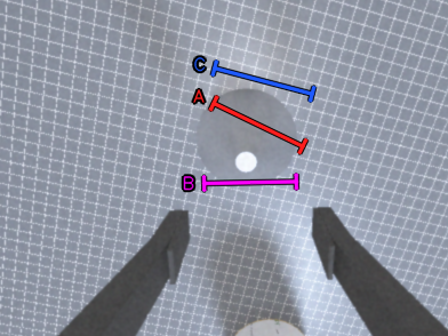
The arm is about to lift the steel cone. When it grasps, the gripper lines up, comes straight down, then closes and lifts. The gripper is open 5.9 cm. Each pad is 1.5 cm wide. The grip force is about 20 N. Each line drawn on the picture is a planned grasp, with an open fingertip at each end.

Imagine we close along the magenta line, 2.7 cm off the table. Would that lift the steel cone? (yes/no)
no
